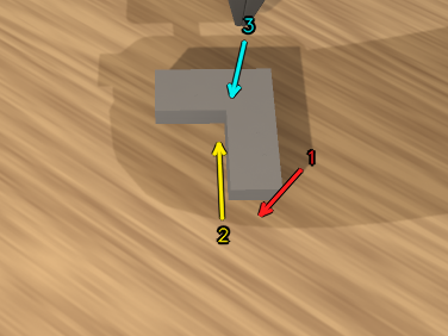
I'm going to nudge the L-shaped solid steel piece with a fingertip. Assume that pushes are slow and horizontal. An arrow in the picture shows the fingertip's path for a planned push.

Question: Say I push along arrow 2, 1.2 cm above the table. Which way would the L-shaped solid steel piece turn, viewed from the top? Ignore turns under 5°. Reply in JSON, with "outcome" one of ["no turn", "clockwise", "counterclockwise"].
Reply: {"outcome": "no turn"}
